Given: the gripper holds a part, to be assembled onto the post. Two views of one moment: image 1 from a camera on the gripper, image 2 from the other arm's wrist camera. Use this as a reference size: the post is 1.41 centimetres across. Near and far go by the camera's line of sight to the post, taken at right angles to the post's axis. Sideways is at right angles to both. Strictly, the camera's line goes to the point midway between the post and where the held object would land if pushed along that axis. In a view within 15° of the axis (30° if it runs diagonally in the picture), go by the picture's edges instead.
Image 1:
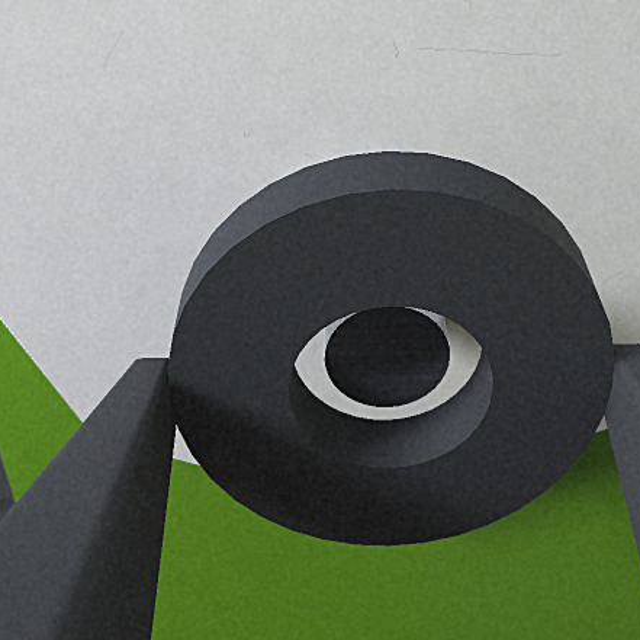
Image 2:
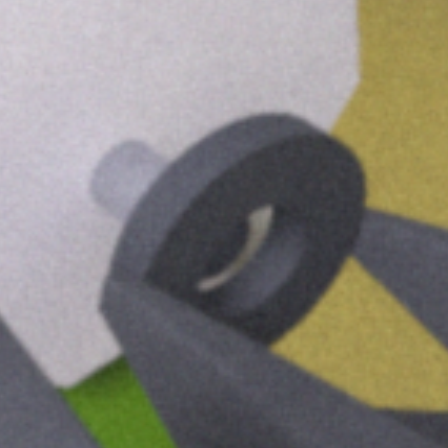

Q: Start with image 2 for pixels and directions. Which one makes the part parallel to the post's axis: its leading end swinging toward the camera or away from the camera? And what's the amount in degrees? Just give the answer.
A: 0.0°
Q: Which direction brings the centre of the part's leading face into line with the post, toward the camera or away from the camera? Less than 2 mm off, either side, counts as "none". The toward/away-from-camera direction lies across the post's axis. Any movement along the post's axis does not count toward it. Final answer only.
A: none
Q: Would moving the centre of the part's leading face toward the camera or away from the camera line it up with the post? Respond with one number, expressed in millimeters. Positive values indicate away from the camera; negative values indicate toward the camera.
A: 1.2
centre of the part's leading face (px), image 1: (386, 345)
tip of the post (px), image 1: (387, 358)
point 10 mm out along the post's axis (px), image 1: (391, 415)
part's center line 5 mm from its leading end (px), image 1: (389, 372)
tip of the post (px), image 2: (217, 246)
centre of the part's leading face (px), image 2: (219, 237)
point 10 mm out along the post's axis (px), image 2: (257, 276)
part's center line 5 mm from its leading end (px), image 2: (239, 252)
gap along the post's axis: 0.1 mm
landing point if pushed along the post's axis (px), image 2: (219, 236)
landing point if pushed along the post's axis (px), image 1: (386, 344)
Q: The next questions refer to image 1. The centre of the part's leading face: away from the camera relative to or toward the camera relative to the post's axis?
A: toward
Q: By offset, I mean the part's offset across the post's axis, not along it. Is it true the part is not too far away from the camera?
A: Yes
